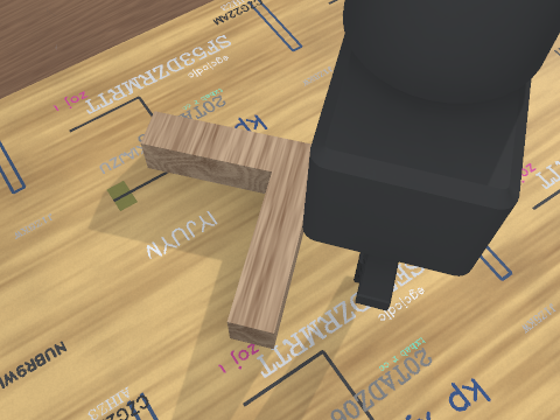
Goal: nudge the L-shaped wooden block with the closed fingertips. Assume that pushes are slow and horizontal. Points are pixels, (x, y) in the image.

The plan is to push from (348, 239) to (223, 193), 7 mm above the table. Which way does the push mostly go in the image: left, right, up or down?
left

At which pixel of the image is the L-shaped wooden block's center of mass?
(250, 202)

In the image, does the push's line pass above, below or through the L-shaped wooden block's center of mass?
Through it

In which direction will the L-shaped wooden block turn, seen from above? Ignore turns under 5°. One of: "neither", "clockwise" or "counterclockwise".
neither
